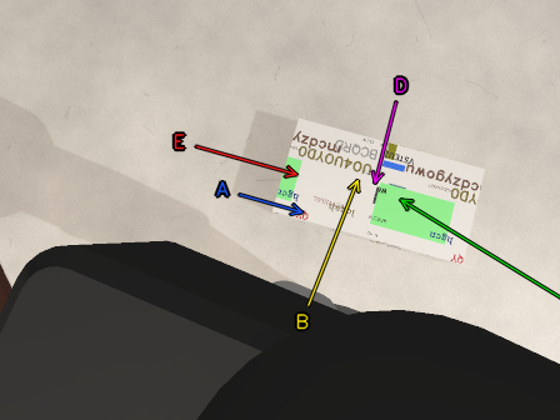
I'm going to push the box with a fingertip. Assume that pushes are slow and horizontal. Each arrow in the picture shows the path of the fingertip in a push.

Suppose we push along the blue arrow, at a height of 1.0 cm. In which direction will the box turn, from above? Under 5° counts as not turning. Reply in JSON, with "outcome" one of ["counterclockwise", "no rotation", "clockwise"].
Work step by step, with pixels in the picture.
The push goes from [239, 194] to [301, 212].
In the picture, it goes mostly right.
The center of mass is at [372, 193].
The push's line passes below the center of mass.
Pushing right, below the center of mass, turns it counterclockwise.
Answer: {"outcome": "counterclockwise"}
